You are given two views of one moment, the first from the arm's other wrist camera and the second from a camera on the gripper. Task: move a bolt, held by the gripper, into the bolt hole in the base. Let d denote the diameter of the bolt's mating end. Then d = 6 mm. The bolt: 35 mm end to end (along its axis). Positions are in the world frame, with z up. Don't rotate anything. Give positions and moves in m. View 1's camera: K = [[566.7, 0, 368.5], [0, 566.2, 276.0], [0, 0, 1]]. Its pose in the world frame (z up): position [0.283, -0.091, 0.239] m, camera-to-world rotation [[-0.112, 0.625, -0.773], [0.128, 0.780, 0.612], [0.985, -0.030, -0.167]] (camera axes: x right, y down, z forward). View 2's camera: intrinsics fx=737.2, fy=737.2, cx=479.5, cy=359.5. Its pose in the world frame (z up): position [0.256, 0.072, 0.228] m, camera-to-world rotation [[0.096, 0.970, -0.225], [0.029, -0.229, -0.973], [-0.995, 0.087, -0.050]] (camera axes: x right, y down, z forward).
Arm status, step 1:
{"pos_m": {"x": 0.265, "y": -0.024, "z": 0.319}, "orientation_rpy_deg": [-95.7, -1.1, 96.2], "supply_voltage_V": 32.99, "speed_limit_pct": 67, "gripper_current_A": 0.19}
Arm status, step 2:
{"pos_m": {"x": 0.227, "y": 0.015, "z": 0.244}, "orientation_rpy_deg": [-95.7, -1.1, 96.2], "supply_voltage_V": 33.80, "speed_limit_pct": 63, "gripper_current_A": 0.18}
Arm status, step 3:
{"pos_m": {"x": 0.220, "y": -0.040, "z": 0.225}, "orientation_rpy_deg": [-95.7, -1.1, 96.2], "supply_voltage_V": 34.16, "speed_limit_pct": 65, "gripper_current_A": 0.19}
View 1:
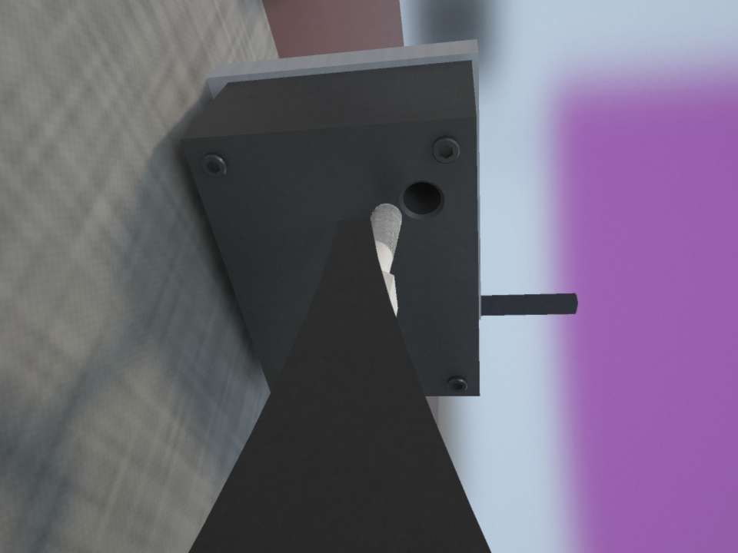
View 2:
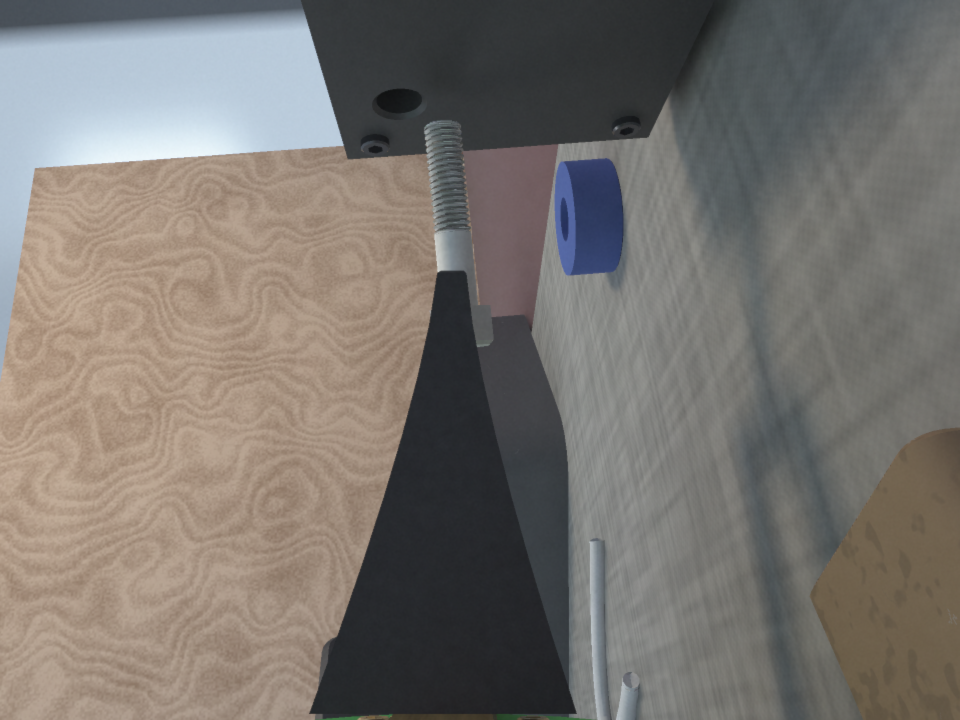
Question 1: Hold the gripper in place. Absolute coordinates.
{"x": 0.220, "y": -0.040, "z": 0.225}
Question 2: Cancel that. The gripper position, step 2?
{"x": 0.227, "y": 0.015, "z": 0.244}
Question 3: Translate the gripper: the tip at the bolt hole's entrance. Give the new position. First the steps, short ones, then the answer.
Now at {"x": 0.220, "y": -0.040, "z": 0.225}
Move by {"x": -0.005, "y": -0.001, "z": 0.006}
x: 0.220 - 0.005 = 0.215
y: -0.040 - 0.001 = -0.041
z: 0.225 + 0.006 = 0.231
Final answer: {"x": 0.215, "y": -0.041, "z": 0.231}
